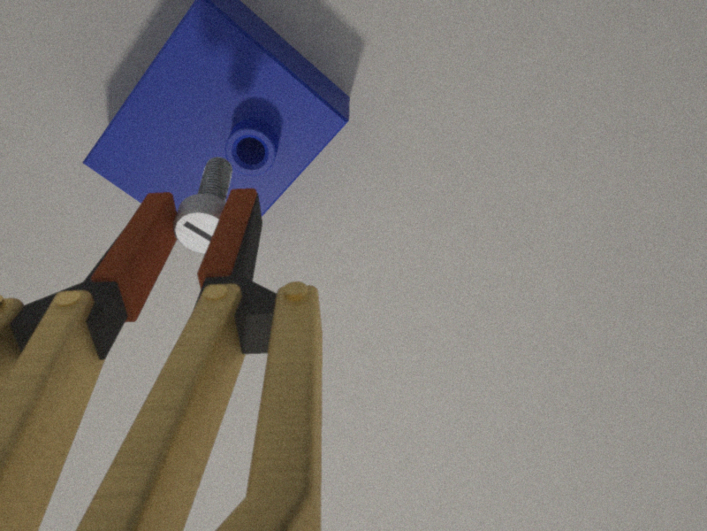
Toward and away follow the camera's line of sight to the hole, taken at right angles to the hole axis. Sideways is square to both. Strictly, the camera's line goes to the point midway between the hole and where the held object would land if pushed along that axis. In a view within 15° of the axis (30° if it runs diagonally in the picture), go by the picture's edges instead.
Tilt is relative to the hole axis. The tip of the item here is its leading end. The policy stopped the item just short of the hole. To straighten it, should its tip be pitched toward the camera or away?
Its tip should be pitched away from the camera.
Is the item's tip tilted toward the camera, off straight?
Yes.
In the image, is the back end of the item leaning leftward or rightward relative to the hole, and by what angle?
Rightward, 6°
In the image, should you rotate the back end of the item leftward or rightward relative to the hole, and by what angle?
Leftward, 6°
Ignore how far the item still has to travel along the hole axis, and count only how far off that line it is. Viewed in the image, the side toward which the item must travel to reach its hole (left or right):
Right
